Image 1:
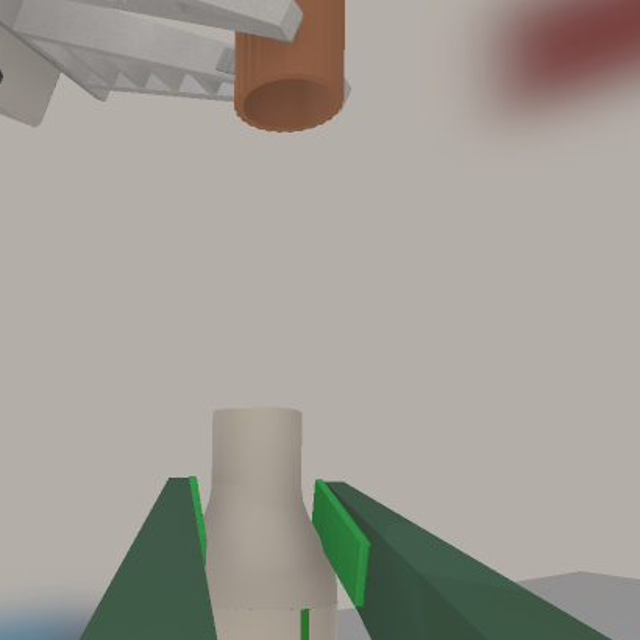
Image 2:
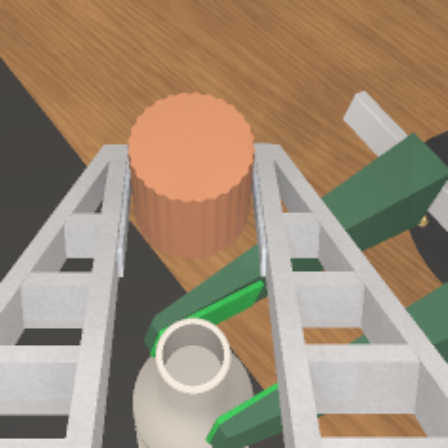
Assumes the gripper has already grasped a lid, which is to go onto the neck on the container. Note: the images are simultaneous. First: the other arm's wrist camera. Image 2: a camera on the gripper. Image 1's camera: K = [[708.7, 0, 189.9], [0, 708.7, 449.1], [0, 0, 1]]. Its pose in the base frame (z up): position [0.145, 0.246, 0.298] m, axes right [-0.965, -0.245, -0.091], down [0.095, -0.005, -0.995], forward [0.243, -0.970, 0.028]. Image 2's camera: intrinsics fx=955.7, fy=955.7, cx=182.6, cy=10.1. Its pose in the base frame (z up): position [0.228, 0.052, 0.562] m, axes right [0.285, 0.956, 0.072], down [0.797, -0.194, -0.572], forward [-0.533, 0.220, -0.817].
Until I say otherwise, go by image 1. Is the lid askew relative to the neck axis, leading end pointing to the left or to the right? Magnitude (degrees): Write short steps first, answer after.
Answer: Leading end at [288, 105]
10 mm back along its center line: [289, 61]
If it were straight, that would be at [289, 61]
The difference has a component of 0.0 px to the left
At about 4.55 px/mm, that's 0.0 / 4.55 = 0.0 mm
Its back end leans asin(0.0 / 10) = 0° that way
Answer: 0°
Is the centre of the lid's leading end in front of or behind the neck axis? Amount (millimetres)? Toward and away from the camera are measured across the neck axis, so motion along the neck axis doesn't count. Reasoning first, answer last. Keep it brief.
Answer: Image 1: leading end at [288, 105], neck at [257, 411]
Image 2: leading end at [191, 205], neck at [193, 354]
Let g be the gap along the axis, d the offset away from image 1's camera, and s the offset to the right in image 1
s ≈ 6.2 mm
In image 1 it looks 67.8 mm out along the axis: 0.99 g - 0.11 d = 67.8
In image 2 it looks -0.2 mm across the axis (right is positive): -0.91 d - 0.42 s = -0.2
Solving: g = 68.2 mm, d = -2.6 mm
Answer: In front, 2.6 mm
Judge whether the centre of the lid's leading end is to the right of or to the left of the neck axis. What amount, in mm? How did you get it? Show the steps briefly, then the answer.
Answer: Leading end at [288, 105], neck at [257, 411]
Gap along the axis ≈ 67.9 mm
Pushed straight on, it lands at [285, 410]
Its miss has a component of 28.8 px to the right
Scale that way ≈ 4.61 px/mm
Offset = 28.8 / 4.61 = 6.2 mm
Answer: Right, 6.2 mm
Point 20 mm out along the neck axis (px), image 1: [258, 321]
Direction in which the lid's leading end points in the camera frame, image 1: [-0.02, 1.00, -0.06]
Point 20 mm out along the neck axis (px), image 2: [193, 324]
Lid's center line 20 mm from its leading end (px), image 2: [191, 155]
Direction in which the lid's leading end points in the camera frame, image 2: [0.01, 0.63, 0.77]
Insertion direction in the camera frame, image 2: [0.01, 0.63, 0.77]
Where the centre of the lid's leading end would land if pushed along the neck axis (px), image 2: [192, 328]
